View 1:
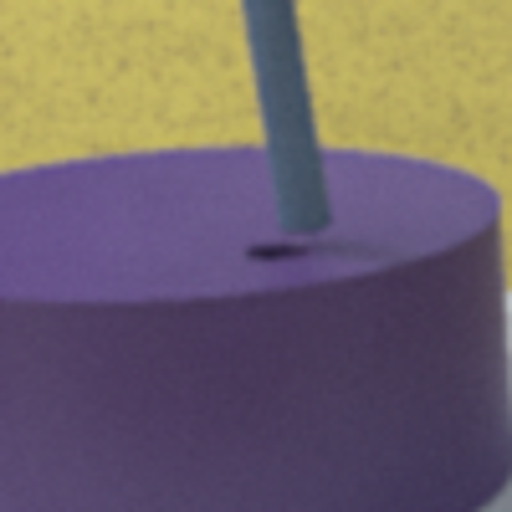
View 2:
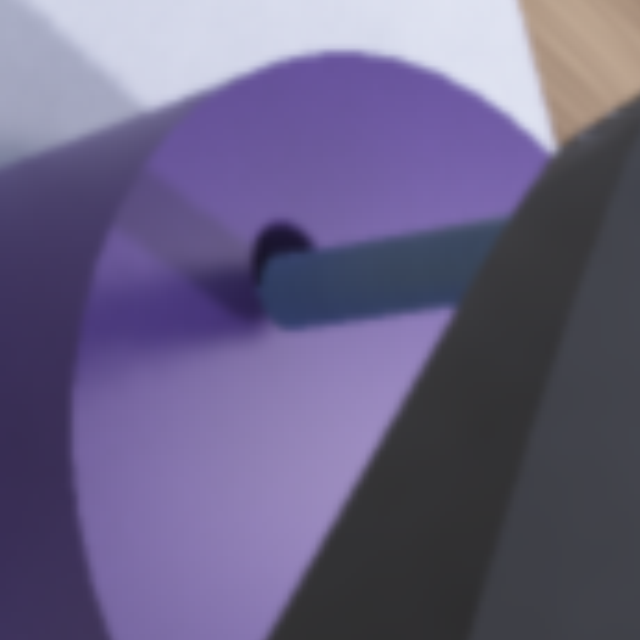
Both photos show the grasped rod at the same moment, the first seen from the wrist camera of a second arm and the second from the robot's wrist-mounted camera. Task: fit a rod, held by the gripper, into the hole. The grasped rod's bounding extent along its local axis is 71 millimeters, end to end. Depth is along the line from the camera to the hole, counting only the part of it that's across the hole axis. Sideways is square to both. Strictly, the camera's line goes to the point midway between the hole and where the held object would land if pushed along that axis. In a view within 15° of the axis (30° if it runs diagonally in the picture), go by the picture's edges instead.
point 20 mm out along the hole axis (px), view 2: (482, 209)
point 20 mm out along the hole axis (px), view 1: (260, 73)
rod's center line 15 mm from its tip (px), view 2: (439, 268)
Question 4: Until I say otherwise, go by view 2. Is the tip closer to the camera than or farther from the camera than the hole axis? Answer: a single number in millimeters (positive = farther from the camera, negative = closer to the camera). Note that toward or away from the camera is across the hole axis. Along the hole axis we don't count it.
-3.2
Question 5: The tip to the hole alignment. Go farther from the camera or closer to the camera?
farther
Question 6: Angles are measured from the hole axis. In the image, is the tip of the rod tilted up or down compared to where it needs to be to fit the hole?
up
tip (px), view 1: (306, 229)
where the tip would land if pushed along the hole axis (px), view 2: (265, 298)
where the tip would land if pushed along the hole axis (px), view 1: (308, 244)
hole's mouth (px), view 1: (278, 250)
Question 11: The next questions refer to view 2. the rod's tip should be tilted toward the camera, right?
no
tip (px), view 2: (281, 294)
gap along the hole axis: 1.7 mm
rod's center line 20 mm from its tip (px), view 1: (276, 52)
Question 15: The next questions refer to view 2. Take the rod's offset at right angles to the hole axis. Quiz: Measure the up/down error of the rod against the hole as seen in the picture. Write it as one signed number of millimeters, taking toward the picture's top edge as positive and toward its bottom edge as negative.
-1.8 mm
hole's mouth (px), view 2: (288, 267)
